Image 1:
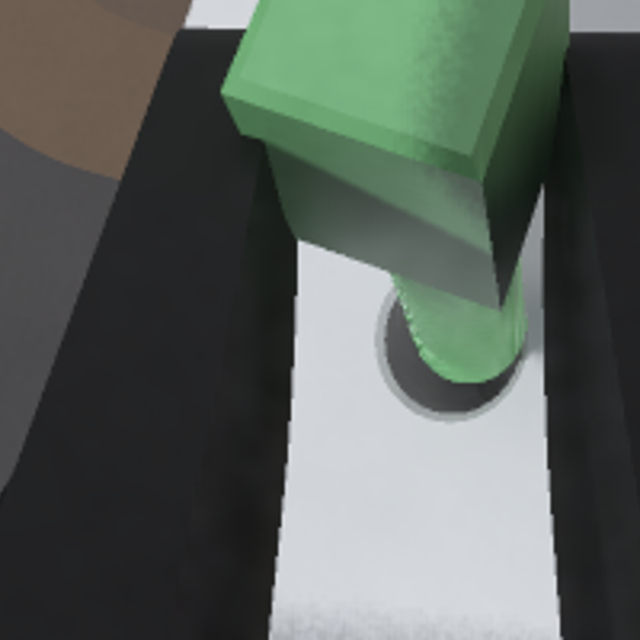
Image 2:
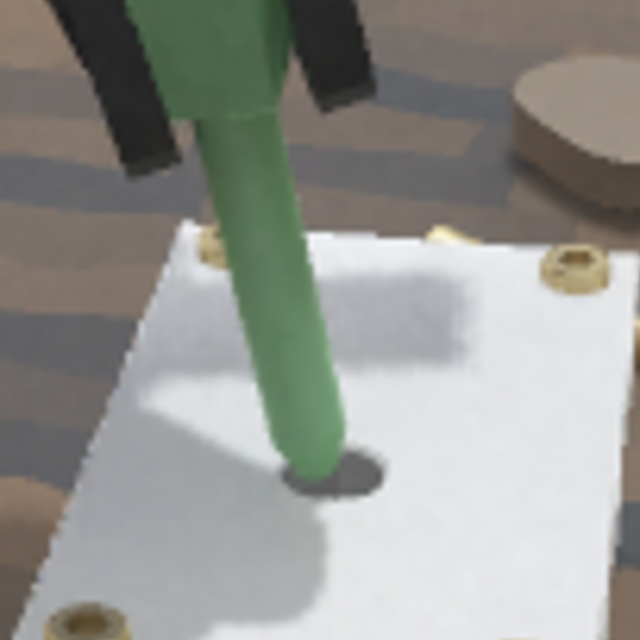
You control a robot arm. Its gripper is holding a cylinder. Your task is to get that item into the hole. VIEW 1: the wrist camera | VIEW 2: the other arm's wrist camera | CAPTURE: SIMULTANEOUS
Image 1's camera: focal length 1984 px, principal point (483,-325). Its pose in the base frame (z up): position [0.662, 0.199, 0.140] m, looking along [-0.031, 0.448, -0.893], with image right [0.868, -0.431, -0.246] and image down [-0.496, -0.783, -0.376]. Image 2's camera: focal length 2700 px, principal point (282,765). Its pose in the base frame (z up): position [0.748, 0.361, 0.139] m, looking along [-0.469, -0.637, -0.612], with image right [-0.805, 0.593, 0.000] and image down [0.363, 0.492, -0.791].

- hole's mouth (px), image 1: (451,336)
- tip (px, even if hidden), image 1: (471,336)
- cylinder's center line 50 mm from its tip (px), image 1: (405,41)
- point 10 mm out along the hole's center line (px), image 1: (398,320)
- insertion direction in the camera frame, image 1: [0.25, 0.38, 0.89]
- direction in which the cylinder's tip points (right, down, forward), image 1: [0.04, 0.48, 0.88]
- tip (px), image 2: (316,466)
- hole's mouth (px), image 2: (333,470)
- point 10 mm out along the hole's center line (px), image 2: (335,355)
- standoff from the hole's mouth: 0.5 mm
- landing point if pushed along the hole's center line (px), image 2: (316,471)
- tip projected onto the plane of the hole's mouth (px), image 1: (474,336)
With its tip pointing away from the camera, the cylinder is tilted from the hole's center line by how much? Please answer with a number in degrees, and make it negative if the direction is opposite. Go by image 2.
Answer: +8
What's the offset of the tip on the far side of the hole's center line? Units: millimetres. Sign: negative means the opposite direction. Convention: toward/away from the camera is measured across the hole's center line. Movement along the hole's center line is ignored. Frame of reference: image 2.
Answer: -0.2
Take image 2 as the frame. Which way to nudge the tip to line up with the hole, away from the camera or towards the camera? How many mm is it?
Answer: away, 0.2 mm
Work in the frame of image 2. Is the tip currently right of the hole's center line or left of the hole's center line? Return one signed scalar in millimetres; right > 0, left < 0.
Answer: -1.3
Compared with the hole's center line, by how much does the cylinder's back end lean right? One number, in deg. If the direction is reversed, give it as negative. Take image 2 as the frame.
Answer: -11
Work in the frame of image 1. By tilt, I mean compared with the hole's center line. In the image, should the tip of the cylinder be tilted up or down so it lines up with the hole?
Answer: up
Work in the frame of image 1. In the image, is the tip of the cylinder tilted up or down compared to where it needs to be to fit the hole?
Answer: down
